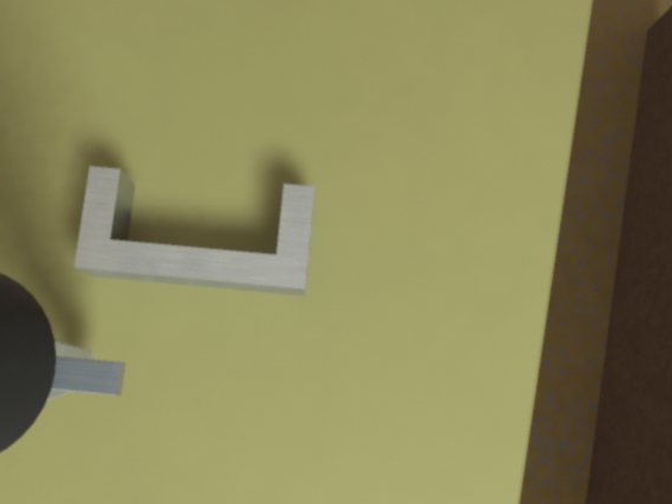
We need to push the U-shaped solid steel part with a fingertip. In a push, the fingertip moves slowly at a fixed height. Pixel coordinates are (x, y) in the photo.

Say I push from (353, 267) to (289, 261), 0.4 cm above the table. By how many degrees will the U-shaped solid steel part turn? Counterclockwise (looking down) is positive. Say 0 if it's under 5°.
0
